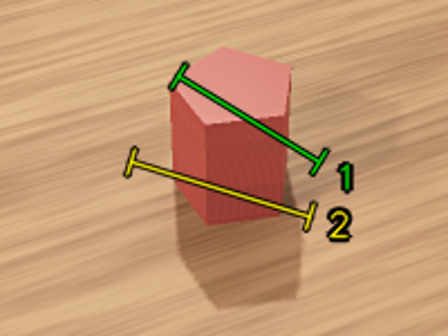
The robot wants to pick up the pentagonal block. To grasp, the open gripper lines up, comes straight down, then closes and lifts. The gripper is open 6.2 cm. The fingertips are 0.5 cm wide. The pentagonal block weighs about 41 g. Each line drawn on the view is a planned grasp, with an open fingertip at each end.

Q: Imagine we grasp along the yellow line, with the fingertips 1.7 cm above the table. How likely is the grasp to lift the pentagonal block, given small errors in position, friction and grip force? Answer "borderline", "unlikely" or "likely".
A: unlikely
